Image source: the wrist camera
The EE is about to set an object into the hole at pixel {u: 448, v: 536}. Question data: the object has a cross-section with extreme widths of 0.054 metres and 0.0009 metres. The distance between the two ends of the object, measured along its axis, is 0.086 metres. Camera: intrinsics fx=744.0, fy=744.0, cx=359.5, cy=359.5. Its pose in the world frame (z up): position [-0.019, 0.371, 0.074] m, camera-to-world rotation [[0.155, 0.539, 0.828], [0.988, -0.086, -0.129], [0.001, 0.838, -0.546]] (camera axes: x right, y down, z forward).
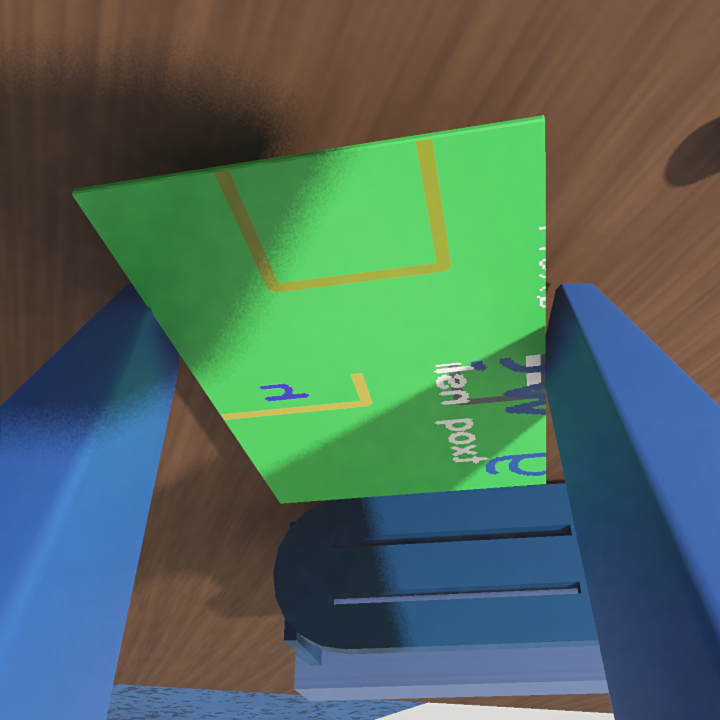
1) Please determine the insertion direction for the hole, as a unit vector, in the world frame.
[1.00, 0.00, 0.00]
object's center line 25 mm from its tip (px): [388, 430]
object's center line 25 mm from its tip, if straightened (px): [394, 436]
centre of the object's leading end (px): [409, 492]
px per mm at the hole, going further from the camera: 4.2
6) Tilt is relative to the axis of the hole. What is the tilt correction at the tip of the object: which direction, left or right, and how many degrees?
Left, 2.2°
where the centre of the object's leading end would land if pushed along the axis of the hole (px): [421, 539]
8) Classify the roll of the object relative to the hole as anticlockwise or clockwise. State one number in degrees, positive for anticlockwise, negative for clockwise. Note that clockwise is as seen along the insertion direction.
-0.5
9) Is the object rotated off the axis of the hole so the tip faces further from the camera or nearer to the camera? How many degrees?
3.1° nearer
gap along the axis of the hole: 27.9 mm
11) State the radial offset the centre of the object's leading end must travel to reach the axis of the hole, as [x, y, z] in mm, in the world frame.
[0.0, 6.4, -0.3]
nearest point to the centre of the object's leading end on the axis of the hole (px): [440, 489]
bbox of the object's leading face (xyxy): [287, 480, 538, 503]
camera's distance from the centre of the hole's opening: 17.9 cm
